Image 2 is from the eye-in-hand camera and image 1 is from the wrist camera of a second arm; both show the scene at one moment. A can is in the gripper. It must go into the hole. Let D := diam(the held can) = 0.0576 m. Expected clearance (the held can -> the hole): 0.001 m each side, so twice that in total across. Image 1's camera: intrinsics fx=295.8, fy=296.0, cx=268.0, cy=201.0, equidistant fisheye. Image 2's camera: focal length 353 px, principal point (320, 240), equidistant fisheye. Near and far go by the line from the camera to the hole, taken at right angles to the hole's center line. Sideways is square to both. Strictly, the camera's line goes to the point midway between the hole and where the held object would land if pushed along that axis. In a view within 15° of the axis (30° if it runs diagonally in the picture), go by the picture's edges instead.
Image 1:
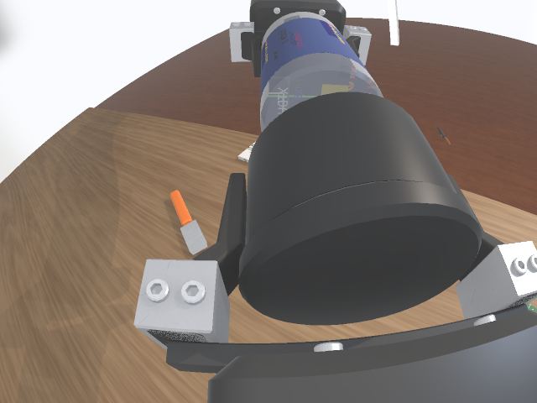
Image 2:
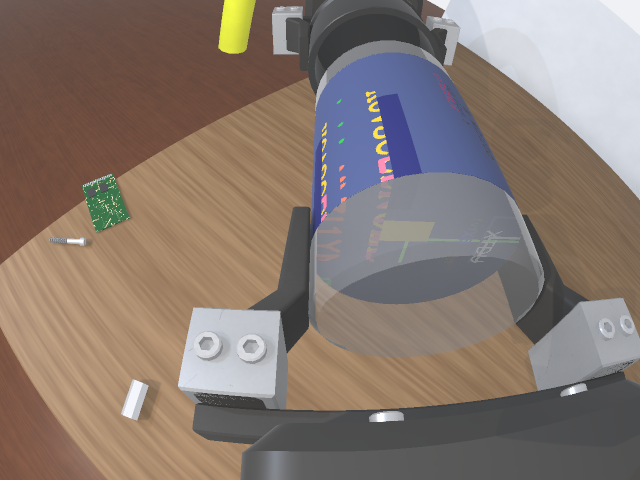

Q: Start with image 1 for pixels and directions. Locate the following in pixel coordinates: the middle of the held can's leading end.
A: (325, 125)
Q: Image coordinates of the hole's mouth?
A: (339, 171)
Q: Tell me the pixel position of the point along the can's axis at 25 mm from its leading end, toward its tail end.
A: (317, 97)
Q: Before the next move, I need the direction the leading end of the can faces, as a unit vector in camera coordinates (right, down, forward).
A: [0.01, 0.76, -0.65]
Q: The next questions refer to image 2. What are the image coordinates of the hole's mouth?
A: (376, 70)
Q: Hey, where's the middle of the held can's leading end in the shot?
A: (385, 102)
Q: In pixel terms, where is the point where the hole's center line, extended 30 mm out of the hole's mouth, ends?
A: (385, 101)
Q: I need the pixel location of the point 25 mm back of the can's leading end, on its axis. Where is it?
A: (393, 136)
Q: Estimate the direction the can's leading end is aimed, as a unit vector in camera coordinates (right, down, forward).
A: [0.01, -0.79, 0.61]
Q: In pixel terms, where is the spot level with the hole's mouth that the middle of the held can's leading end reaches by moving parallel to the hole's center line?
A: (376, 71)
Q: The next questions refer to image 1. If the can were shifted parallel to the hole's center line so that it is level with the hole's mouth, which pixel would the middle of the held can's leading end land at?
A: (338, 172)
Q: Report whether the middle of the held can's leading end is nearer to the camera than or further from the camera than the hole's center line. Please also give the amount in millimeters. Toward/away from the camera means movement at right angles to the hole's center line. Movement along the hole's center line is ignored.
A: 0.4 mm further
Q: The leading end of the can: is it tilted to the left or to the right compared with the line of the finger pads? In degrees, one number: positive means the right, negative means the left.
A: 0
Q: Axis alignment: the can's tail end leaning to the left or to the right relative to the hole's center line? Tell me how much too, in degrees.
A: 0 degrees
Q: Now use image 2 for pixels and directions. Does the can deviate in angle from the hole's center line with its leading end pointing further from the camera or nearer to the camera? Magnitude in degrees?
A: 0 degrees
